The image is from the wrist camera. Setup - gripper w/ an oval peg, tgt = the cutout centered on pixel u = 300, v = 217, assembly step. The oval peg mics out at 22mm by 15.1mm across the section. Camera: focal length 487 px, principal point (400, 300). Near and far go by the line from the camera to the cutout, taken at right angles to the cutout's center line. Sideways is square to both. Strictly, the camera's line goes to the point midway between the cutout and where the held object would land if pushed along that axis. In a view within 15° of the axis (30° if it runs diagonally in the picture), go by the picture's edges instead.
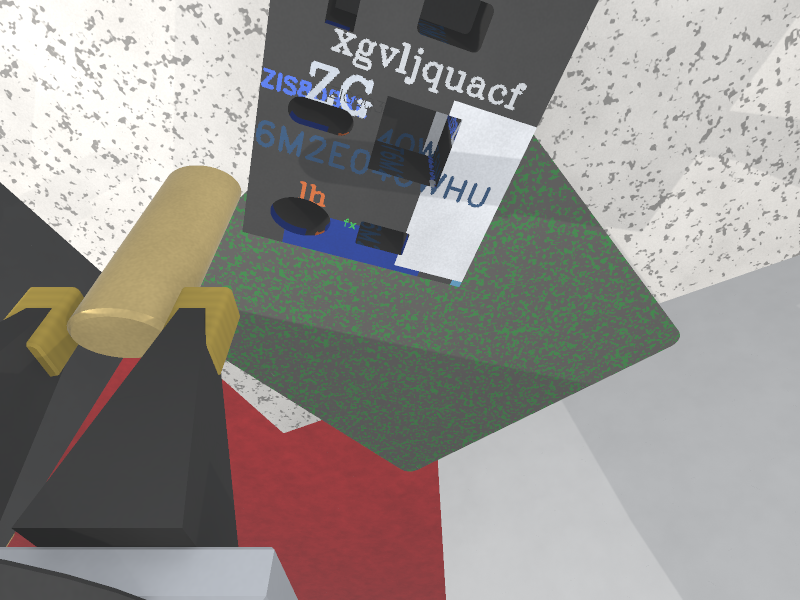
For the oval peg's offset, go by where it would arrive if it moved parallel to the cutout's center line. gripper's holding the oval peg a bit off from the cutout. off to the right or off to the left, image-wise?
to the left
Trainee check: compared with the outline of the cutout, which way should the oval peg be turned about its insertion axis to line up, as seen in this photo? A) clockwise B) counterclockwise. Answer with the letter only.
A
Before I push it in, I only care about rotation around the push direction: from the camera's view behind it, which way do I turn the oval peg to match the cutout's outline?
Clockwise
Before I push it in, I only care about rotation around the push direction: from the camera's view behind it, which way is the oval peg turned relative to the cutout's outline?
Counterclockwise
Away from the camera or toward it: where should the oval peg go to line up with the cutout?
Away from it
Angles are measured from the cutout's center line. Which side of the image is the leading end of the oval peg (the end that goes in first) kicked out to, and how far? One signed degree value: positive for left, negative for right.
3°
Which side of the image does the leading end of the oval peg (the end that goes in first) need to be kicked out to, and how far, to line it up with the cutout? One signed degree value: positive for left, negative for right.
-3°
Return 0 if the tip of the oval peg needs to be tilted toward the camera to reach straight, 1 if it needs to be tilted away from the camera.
1
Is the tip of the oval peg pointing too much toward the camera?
Yes
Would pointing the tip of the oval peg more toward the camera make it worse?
Yes
